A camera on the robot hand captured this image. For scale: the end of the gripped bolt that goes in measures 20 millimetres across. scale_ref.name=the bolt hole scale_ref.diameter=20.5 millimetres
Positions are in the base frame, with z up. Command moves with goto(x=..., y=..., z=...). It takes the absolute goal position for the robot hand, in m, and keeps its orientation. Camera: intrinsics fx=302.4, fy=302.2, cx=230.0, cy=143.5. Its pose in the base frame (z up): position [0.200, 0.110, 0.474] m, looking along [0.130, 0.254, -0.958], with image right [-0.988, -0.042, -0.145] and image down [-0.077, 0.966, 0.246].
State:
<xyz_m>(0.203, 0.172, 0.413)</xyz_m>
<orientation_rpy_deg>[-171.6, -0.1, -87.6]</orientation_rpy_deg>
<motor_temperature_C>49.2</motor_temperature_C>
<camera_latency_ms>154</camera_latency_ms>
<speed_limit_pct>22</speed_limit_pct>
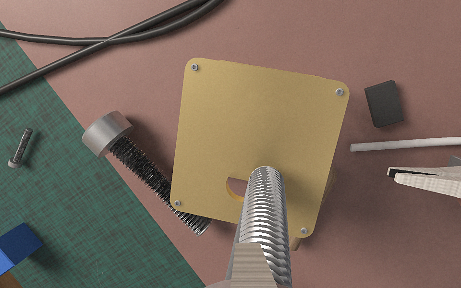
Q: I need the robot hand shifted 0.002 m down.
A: goto(x=0.203, y=0.172, z=0.411)
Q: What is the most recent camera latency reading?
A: 154 ms
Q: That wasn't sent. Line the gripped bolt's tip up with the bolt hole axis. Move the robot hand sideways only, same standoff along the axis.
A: goto(x=0.217, y=0.179, z=0.413)
